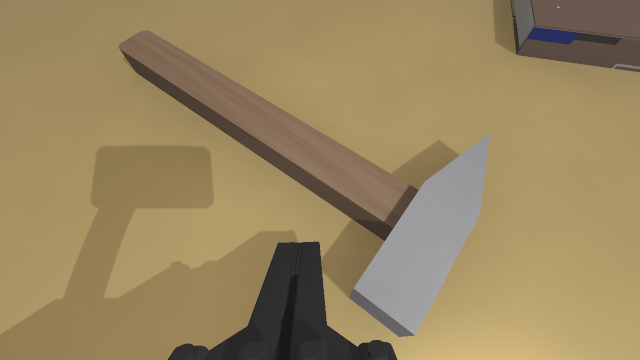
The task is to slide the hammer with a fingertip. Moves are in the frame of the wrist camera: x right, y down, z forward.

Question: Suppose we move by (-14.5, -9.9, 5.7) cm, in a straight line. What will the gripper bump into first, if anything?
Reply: Nothing
